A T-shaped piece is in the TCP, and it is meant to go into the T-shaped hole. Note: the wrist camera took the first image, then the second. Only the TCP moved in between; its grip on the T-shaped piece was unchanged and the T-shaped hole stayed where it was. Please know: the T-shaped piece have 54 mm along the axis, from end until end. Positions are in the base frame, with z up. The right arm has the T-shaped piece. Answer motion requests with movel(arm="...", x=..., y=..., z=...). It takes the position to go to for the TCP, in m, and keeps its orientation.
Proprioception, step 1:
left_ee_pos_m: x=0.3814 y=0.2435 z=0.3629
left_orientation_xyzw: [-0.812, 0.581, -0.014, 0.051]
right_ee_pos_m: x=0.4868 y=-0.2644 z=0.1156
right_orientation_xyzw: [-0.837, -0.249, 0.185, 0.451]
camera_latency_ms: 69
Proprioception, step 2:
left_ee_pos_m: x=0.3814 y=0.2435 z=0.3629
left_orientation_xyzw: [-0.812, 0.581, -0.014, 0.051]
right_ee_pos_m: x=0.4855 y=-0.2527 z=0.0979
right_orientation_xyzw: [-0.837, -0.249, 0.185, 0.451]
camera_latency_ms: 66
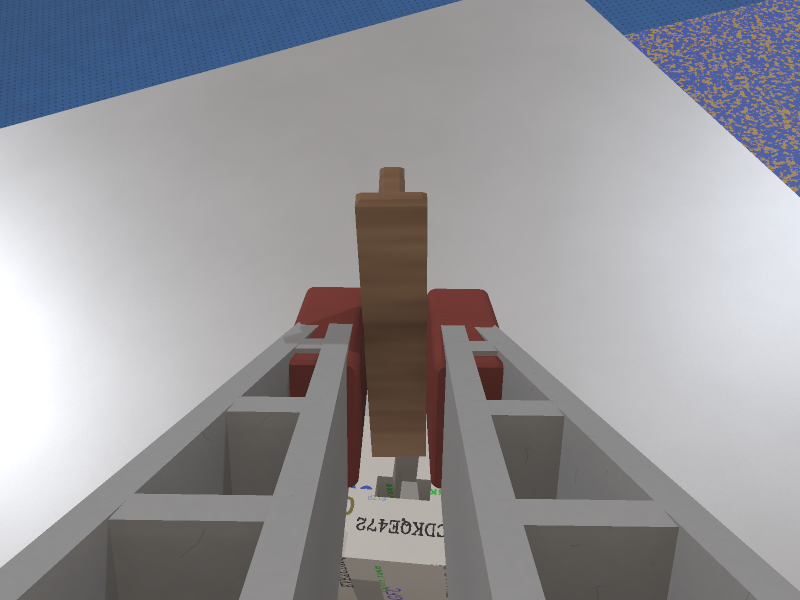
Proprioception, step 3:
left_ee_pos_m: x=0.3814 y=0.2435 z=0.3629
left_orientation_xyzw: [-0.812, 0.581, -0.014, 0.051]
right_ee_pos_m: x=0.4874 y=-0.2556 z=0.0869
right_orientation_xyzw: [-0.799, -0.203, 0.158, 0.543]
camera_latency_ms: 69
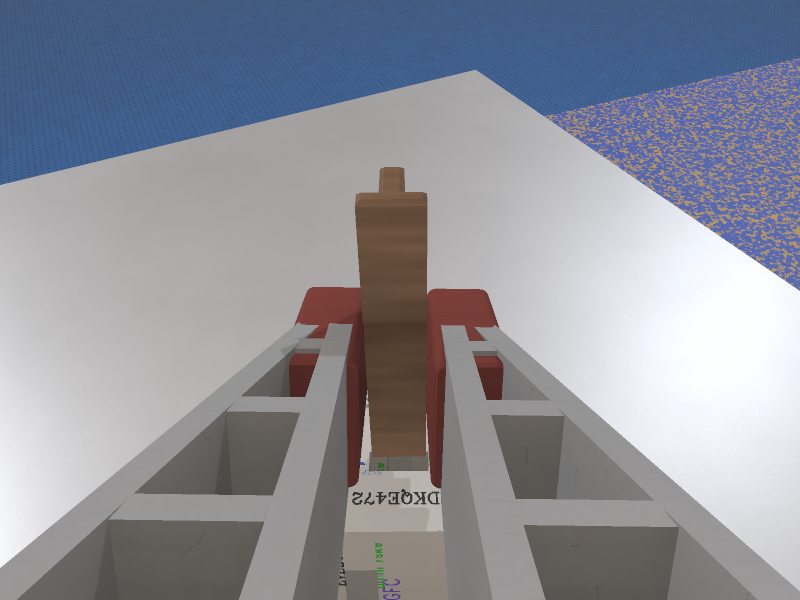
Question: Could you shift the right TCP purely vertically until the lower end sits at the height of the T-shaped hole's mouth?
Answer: movel(arm="right", x=0.4874, y=-0.2556, z=0.0834)
